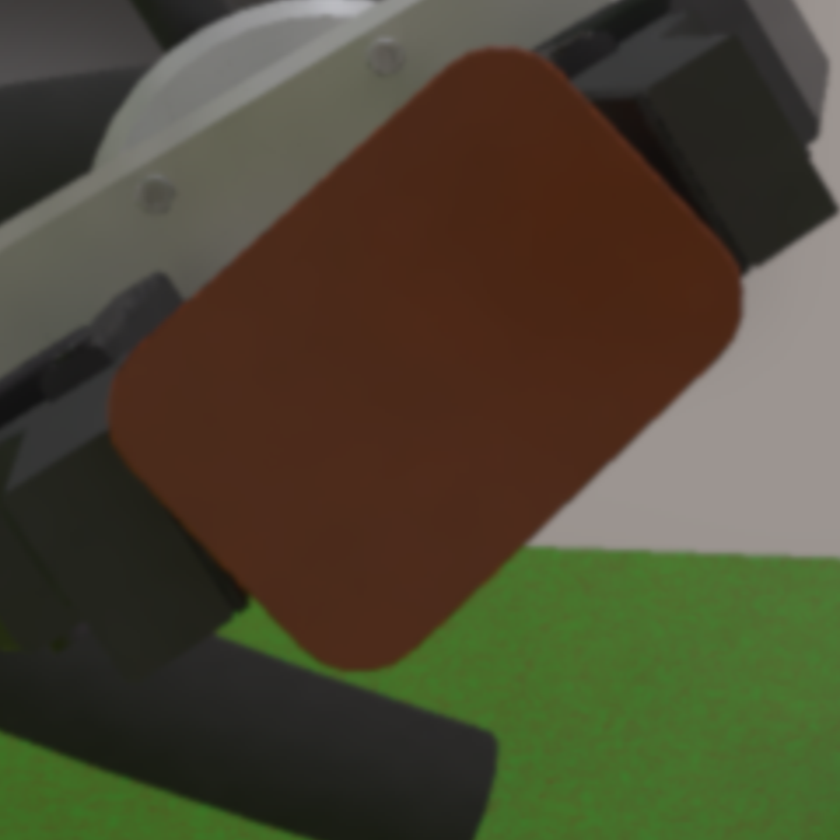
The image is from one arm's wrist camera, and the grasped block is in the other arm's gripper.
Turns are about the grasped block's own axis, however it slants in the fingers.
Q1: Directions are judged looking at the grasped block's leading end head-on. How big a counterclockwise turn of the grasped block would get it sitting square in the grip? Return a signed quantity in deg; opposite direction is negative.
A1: -10
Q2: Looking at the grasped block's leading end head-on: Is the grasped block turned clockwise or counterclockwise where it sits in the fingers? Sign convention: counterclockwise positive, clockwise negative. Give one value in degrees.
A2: 10
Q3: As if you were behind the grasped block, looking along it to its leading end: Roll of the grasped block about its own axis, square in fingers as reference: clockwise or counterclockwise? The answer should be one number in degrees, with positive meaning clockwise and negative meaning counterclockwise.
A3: 10
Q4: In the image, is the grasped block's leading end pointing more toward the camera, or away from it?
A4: toward
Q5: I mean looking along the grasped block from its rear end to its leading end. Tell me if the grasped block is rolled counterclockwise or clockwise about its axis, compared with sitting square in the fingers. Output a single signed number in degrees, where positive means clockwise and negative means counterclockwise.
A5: 10
